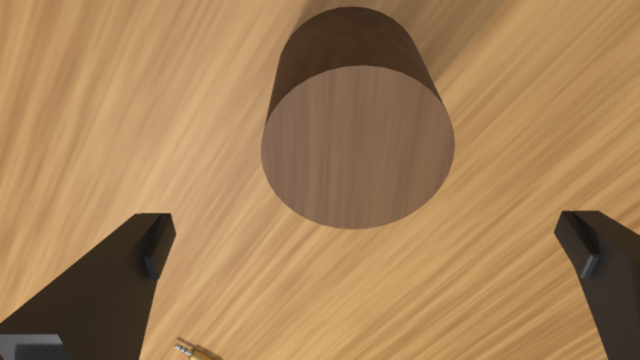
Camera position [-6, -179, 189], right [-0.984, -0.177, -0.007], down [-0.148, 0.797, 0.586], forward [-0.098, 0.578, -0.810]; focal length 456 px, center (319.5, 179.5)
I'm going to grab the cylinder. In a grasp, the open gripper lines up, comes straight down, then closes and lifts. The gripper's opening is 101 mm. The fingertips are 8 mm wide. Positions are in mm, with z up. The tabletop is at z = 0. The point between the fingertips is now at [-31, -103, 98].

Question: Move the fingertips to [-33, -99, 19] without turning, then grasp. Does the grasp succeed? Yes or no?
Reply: Yes
